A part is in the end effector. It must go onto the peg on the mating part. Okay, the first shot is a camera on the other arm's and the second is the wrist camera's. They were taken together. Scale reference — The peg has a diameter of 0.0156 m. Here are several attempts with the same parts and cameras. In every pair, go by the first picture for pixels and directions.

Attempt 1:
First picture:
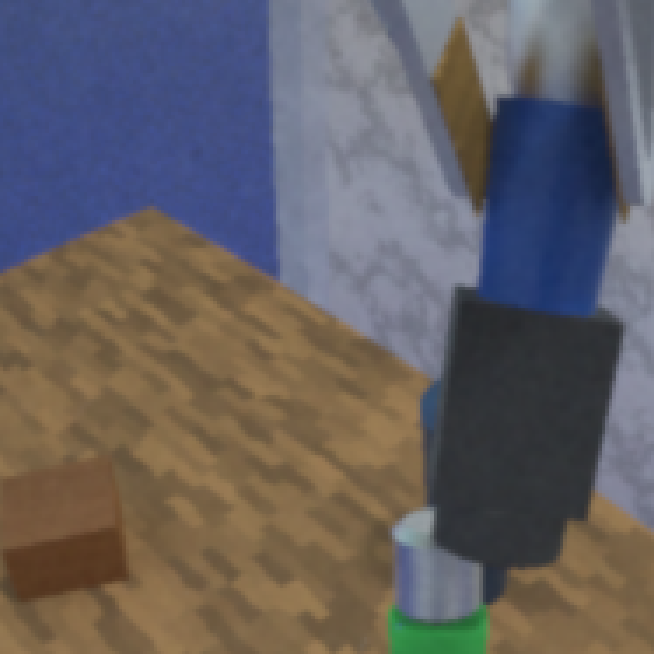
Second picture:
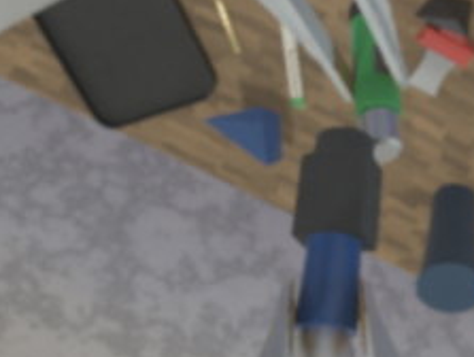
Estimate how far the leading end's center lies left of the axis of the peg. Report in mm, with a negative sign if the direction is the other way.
-9.9
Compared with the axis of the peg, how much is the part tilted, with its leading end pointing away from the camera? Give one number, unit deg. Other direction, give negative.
-2.2
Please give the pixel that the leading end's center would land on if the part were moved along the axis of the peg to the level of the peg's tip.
(496, 552)

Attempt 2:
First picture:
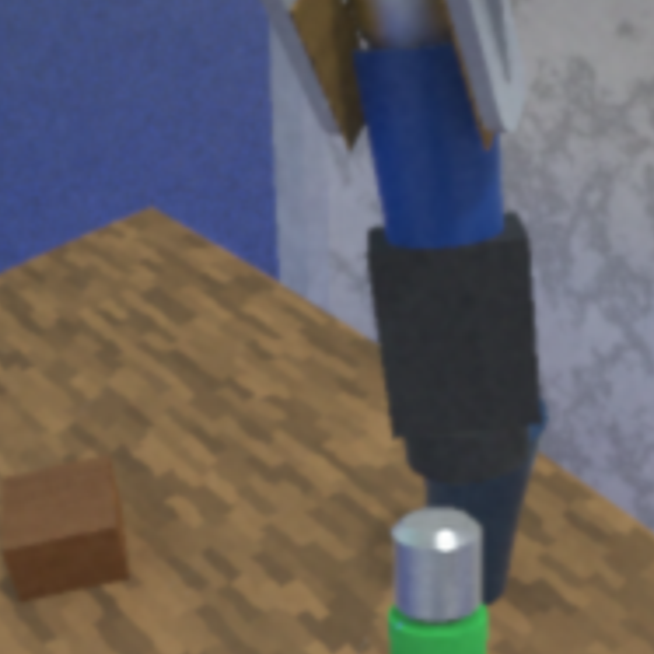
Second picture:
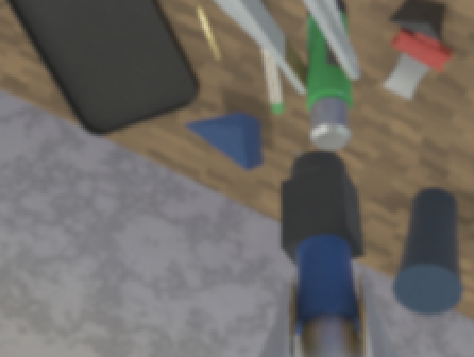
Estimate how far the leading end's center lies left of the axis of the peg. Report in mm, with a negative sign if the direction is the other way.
-5.5
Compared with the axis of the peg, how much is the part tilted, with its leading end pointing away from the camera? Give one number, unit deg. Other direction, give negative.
9.1
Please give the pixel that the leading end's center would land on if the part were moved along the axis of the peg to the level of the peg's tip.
(468, 518)

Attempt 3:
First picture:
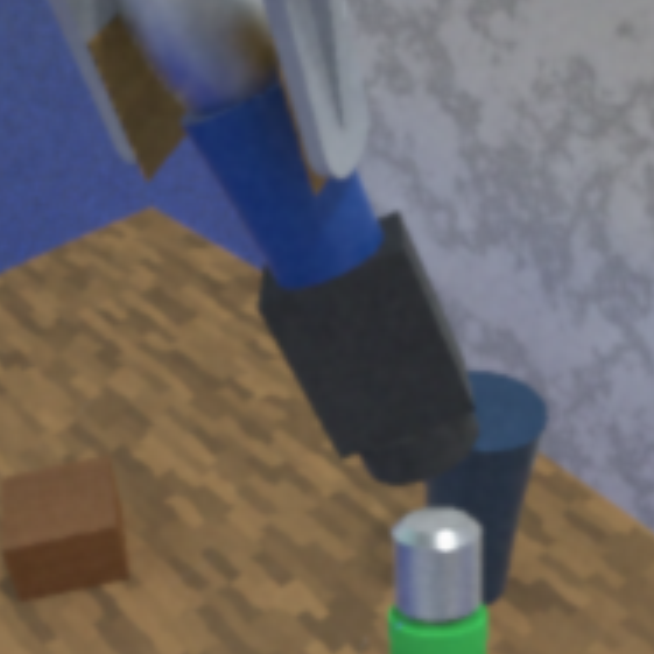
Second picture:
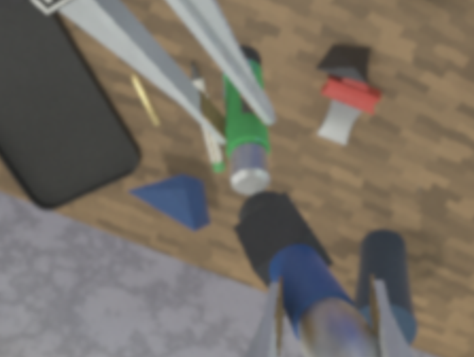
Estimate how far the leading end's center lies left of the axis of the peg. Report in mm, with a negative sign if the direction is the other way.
2.2
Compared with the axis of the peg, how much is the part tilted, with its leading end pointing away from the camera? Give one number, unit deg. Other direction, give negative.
16.7
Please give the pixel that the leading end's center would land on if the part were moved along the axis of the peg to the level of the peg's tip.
(423, 508)

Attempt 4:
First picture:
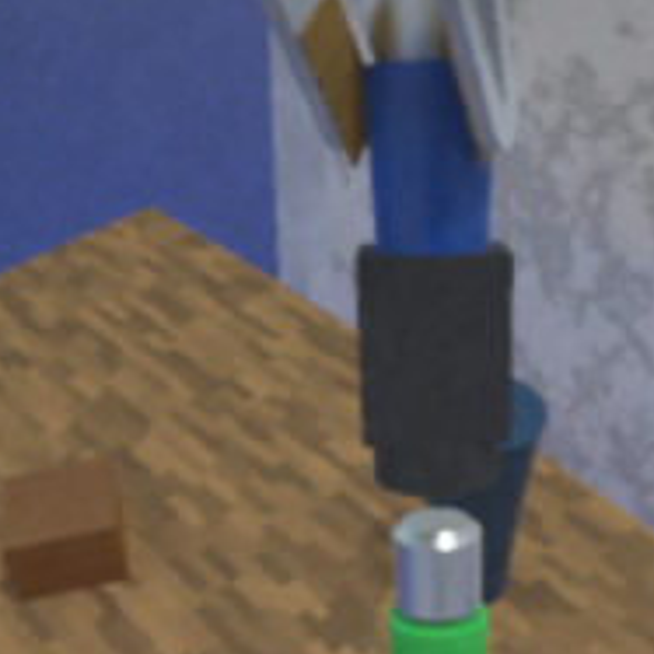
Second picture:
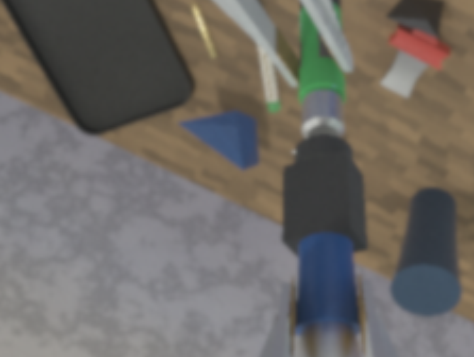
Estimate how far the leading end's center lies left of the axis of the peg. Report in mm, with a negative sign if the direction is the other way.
0.0
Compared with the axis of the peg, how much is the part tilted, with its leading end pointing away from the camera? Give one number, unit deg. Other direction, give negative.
0.0
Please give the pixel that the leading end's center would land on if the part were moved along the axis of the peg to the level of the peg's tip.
(436, 520)
